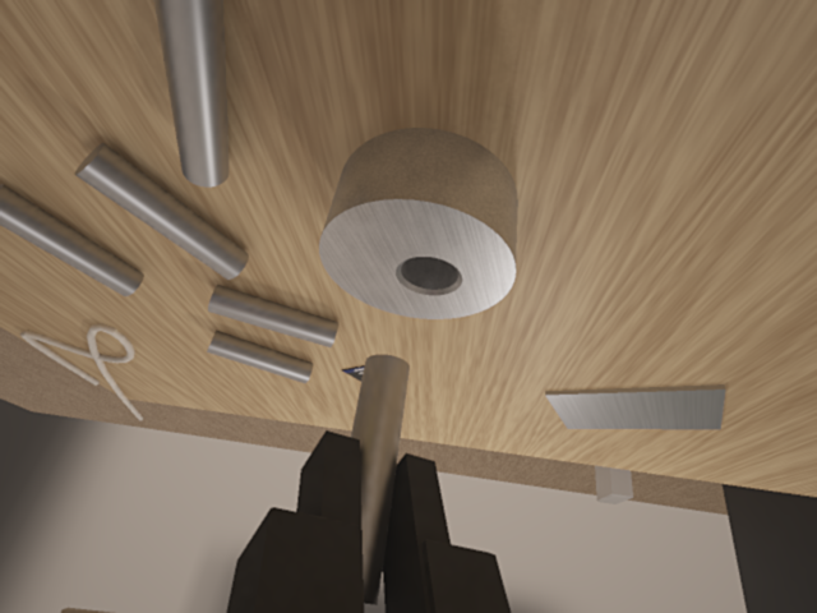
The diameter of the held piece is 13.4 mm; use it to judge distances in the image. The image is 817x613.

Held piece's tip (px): (387, 364)
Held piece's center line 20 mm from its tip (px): (376, 430)
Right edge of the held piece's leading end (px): (409, 368)
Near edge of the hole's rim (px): (432, 260)
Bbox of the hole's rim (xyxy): [400, 259, 457, 293]
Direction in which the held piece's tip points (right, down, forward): [0.12, -0.83, 0.55]
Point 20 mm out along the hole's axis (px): (419, 336)
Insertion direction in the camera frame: [0.15, -0.85, 0.50]
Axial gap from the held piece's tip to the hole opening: 24.0 mm
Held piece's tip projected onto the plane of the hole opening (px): (400, 297)
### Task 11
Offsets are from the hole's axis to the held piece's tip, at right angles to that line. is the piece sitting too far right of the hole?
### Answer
no
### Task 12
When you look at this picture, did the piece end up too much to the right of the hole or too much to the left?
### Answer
left
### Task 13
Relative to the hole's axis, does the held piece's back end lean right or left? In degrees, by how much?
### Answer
1° right
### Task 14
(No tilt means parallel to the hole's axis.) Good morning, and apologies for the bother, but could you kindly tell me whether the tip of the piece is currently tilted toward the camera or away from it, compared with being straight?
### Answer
Away
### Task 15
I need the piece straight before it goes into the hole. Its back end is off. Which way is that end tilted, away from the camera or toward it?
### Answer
Toward the camera.
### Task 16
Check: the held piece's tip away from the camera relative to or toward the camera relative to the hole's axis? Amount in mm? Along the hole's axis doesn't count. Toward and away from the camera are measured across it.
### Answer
14.1 mm away
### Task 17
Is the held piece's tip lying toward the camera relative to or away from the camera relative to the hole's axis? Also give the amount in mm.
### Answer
14.1 mm away
